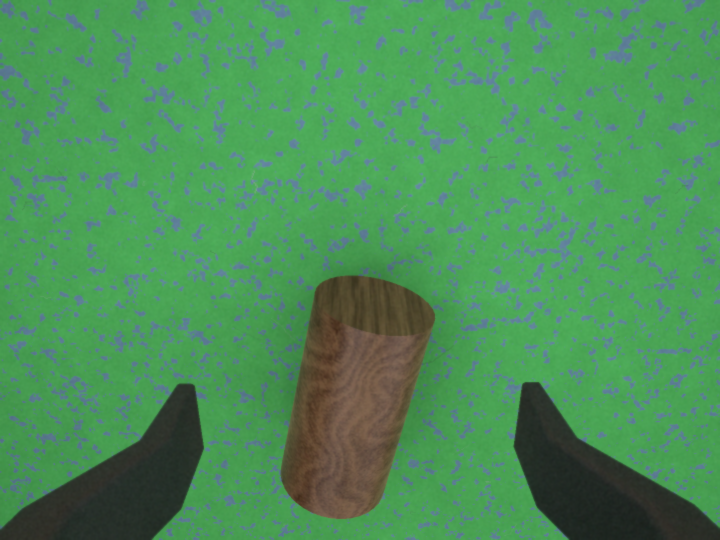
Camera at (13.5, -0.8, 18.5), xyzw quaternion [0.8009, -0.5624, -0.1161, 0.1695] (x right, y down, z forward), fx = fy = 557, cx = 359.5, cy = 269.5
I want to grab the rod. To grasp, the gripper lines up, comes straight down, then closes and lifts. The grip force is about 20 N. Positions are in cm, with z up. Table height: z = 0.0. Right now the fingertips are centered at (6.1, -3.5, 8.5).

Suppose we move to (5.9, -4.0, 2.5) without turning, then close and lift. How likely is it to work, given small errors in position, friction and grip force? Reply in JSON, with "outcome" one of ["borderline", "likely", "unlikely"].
{"outcome": "likely"}
